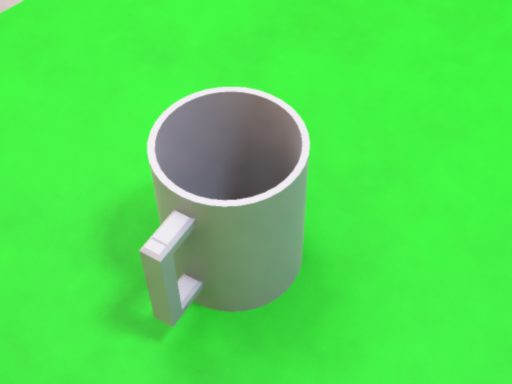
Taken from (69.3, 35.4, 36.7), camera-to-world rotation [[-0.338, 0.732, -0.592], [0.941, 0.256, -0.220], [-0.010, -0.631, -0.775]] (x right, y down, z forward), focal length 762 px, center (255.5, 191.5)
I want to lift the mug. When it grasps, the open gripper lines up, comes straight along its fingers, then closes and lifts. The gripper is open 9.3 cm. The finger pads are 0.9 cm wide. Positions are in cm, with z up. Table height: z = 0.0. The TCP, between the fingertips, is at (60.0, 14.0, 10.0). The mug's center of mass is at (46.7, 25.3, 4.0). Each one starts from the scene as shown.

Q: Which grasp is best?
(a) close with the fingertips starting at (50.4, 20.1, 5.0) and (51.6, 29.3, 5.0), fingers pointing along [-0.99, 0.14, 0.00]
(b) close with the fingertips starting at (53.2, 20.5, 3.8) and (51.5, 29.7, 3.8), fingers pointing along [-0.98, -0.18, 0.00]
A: (a)
